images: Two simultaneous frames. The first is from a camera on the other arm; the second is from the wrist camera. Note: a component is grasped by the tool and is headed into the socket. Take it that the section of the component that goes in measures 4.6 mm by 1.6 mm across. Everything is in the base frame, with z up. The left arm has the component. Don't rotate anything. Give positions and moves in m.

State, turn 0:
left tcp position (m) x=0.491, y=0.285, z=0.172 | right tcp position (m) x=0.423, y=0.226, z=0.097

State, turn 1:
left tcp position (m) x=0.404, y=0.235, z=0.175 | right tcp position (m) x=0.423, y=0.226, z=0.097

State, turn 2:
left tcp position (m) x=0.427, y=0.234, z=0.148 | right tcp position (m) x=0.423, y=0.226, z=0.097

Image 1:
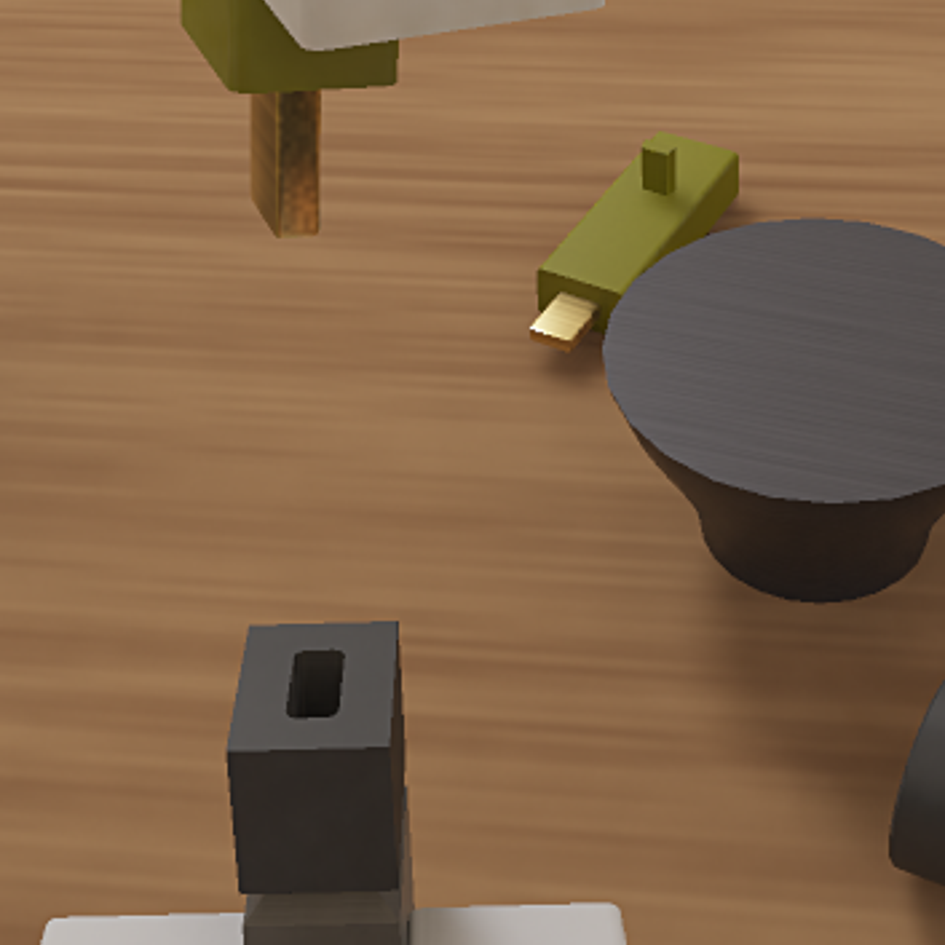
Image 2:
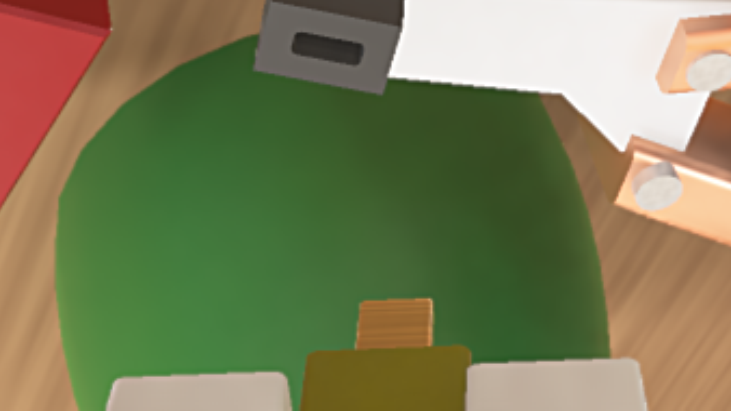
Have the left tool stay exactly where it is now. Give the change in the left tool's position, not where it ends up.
x=0.000, y=0.000, z=0.000

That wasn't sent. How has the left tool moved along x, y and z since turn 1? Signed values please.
x=0.023, y=-0.001, z=-0.027
